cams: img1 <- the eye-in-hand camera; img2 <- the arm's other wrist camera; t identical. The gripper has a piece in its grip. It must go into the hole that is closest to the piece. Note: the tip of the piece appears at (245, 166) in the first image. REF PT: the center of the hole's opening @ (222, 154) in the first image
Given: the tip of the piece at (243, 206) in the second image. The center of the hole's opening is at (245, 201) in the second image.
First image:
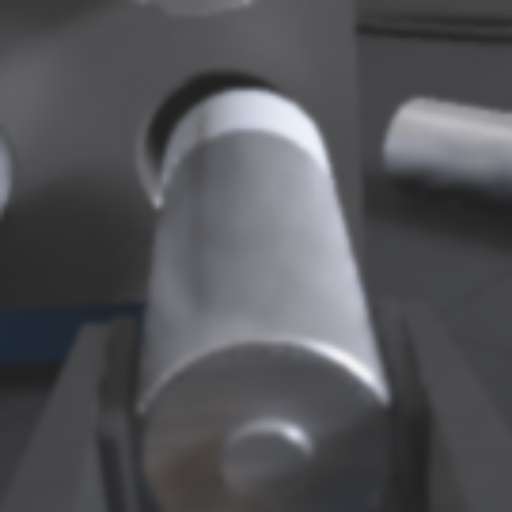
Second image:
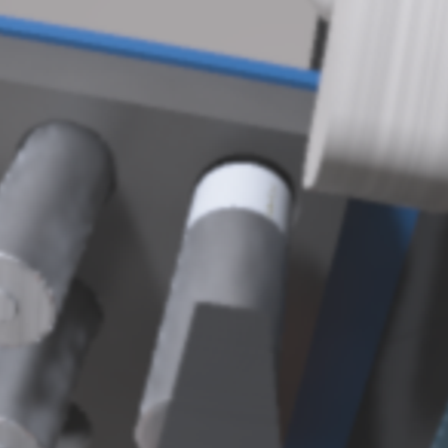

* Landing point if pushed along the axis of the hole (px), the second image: (246, 190)
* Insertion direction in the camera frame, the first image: [-0.02, -0.25, 0.97]
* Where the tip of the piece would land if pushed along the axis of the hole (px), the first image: (244, 149)
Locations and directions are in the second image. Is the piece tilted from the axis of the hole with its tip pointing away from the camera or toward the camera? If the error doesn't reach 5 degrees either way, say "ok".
ok
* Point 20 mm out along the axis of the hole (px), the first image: (223, 205)
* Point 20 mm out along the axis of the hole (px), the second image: (237, 252)
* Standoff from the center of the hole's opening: 7.0 mm
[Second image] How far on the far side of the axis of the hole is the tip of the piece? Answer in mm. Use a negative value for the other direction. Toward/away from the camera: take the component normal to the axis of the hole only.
-2.9
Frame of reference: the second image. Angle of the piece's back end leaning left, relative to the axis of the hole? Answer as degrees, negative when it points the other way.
0
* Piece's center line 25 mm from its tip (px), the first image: (250, 239)
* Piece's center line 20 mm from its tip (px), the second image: (234, 260)
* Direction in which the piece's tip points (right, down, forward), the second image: [0.05, -0.48, 0.87]
